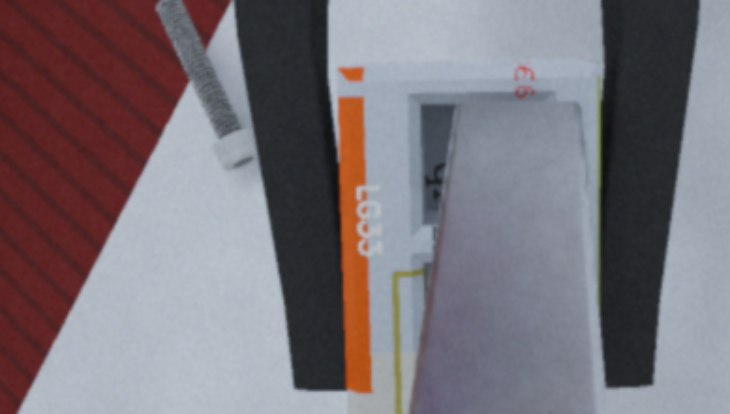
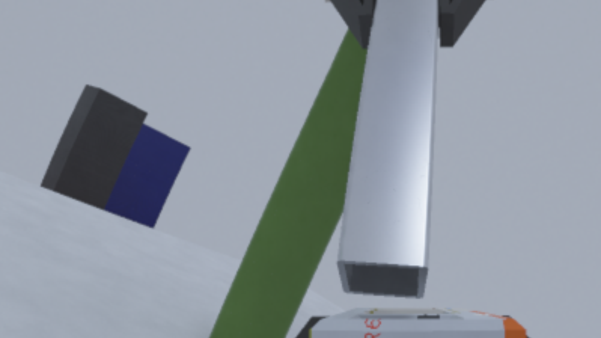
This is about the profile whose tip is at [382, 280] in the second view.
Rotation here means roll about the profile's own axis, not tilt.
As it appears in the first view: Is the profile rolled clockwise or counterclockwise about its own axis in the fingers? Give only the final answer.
counterclockwise
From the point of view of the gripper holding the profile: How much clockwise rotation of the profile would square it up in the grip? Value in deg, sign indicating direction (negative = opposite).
3.5
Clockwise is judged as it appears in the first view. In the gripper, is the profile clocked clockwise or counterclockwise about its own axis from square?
counterclockwise
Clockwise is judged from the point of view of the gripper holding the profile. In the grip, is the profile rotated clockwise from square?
no
